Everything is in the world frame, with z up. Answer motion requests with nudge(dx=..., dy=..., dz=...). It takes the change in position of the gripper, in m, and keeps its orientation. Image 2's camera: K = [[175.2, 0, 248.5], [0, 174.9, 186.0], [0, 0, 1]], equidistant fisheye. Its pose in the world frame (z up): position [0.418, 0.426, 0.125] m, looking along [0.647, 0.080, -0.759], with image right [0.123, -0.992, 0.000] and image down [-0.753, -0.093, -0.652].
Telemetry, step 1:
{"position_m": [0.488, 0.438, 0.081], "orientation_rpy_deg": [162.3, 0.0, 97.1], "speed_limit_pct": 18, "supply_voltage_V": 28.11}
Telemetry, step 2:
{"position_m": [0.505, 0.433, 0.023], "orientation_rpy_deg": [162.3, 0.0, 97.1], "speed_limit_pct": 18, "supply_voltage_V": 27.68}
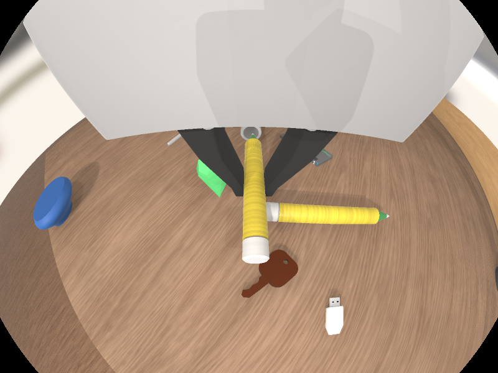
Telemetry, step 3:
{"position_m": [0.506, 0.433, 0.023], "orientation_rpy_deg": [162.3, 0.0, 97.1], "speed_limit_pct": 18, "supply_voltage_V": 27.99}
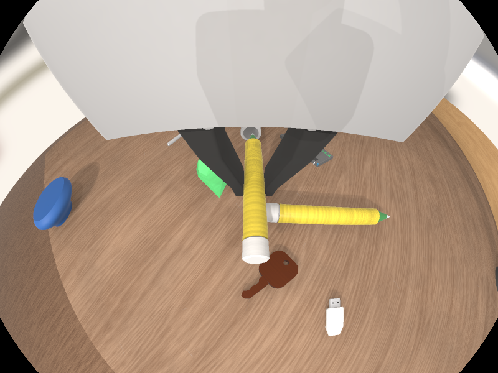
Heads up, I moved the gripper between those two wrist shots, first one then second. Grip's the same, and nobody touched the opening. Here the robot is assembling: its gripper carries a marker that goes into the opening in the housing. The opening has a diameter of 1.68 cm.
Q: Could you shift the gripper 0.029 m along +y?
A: nudge(dx=0.000, dy=0.029, dz=0.000)
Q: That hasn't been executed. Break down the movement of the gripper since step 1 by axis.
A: [0.018, -0.005, -0.058]
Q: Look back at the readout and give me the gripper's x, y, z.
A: [0.506, 0.433, 0.023]
